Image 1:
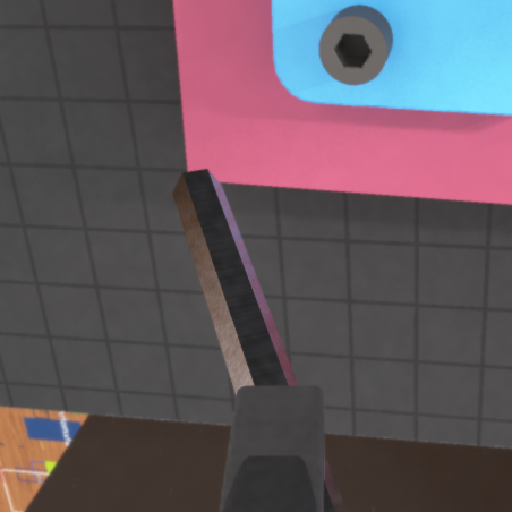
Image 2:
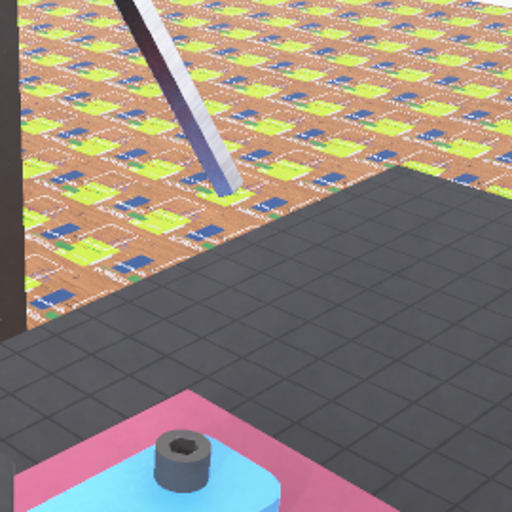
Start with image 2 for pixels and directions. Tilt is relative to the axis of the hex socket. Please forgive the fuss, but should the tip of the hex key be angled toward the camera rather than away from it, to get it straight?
Yes
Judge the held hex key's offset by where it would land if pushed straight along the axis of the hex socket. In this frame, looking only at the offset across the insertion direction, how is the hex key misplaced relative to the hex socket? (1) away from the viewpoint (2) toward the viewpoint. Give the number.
1
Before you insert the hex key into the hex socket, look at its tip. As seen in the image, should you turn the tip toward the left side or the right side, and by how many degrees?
The left side, 27 degrees
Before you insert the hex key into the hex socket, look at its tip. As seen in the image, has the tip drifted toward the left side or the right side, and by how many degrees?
The right side, 27 degrees
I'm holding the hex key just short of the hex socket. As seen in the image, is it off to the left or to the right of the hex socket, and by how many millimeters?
To the right, 7 mm
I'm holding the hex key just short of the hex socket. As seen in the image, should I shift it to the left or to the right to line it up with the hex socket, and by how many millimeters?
To the left, 7 mm
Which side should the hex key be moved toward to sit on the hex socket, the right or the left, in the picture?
left
